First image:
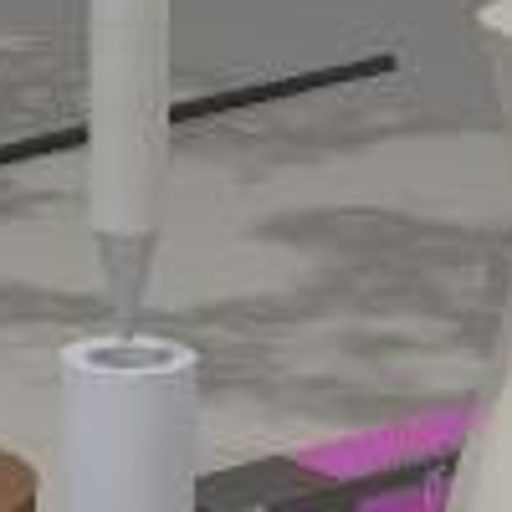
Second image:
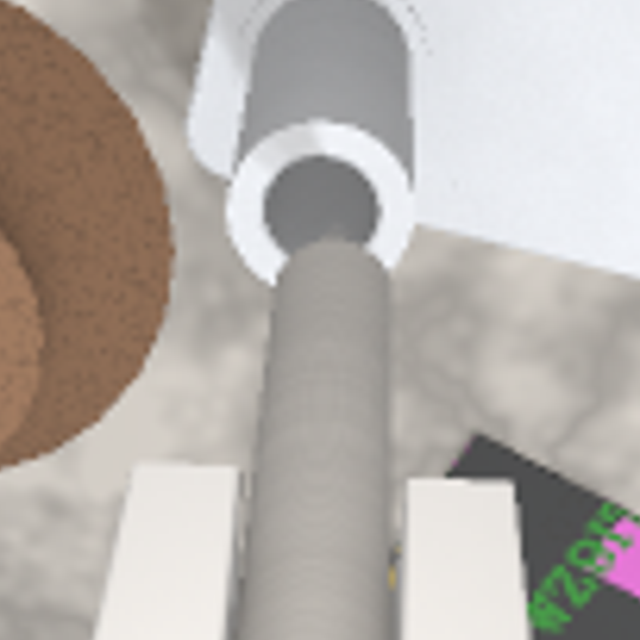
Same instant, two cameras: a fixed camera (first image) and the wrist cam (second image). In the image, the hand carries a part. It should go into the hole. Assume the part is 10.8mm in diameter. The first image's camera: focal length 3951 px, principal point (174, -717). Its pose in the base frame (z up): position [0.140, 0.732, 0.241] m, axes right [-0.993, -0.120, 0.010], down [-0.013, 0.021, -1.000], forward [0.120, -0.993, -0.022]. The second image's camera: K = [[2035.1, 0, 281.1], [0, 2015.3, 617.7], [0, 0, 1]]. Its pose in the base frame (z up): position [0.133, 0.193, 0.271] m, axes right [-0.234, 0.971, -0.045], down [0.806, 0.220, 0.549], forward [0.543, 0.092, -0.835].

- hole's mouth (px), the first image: (129, 355)
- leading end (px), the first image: (126, 342)
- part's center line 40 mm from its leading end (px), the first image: (129, 46)
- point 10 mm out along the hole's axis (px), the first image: (129, 281)
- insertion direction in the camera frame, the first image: [-0.01, 1.00, 0.02]
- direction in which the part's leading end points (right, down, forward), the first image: [-0.01, 1.00, 0.02]
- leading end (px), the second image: (337, 227)
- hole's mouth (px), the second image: (320, 212)
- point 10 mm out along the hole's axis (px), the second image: (317, 252)
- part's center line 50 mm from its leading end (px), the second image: (322, 478)
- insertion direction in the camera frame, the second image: [0.05, -0.55, 0.83]
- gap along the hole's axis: 0.0023 m
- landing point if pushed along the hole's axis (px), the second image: (337, 218)
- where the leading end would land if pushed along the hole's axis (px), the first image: (126, 358)

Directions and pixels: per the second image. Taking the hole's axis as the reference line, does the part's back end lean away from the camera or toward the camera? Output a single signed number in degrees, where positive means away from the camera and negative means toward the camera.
0

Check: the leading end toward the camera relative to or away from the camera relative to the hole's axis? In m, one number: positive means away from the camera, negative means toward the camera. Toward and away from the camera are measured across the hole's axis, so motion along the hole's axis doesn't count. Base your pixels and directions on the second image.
+0.0005

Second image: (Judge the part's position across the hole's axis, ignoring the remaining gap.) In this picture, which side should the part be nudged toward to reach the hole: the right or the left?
It should be nudged toward the left.

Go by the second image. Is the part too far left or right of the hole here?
right

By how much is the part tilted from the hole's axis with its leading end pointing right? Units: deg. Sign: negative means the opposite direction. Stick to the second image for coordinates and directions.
0
